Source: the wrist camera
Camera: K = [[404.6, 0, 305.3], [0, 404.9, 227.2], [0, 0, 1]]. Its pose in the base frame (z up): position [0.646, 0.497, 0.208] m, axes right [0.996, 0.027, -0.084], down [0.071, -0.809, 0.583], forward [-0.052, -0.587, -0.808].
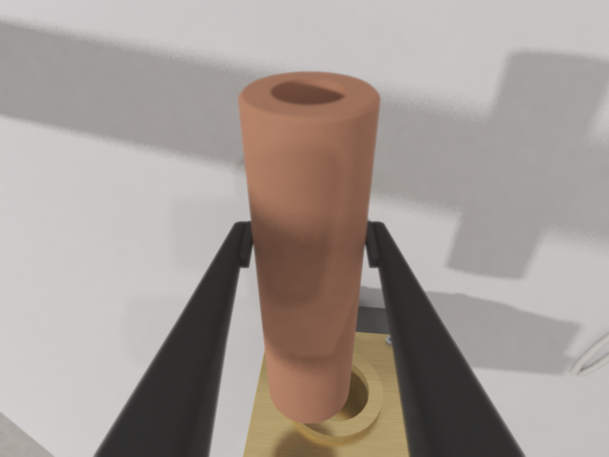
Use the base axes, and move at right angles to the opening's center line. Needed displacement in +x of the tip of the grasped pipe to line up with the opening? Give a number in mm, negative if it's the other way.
12
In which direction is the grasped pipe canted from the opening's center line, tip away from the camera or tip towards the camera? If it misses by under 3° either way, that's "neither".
neither
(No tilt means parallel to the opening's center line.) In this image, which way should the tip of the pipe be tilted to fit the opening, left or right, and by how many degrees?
Left, 1.7 degrees
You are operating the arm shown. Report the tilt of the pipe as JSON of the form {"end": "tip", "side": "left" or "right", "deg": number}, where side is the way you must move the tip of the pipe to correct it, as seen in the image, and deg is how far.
{"end": "tip", "side": "left", "deg": 1.7}
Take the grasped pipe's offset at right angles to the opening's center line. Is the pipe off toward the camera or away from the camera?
toward the camera
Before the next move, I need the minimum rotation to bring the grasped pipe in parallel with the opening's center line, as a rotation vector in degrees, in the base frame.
[-1, 0, -2]
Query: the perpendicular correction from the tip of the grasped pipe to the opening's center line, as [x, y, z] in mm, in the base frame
[12.1, 0.0, -17.8]
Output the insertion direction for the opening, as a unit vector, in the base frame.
[0.00, -1.00, 0.00]
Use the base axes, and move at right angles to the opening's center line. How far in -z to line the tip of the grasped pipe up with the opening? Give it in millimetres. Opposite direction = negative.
18
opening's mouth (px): (334, 387)
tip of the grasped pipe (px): (309, 384)
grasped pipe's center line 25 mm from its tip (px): (309, 347)
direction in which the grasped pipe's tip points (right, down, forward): [0.00, 0.80, 0.60]
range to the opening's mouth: 21.7 cm
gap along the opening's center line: 28 mm
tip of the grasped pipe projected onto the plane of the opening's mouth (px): (307, 419)
